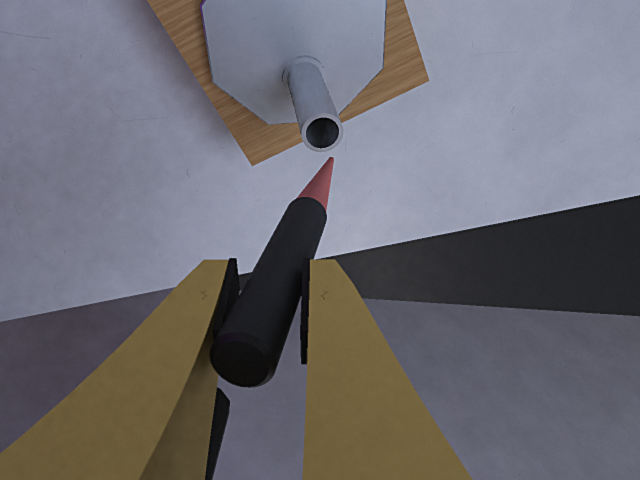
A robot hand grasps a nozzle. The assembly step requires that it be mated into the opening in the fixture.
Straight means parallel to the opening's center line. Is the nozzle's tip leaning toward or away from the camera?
It's leaning away from the camera.
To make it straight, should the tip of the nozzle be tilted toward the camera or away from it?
The tip should be tilted 17° toward the camera.
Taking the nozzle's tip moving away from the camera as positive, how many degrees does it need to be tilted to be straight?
-17°
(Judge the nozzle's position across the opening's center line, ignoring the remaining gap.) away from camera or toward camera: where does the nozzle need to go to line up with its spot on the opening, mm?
toward camera, 6 mm
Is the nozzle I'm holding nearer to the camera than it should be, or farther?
It's farther than it should be.
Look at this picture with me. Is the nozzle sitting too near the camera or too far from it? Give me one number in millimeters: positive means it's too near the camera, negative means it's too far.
-6 mm
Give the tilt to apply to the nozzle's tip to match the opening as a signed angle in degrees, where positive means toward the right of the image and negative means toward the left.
-12°
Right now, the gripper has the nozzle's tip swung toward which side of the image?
Right
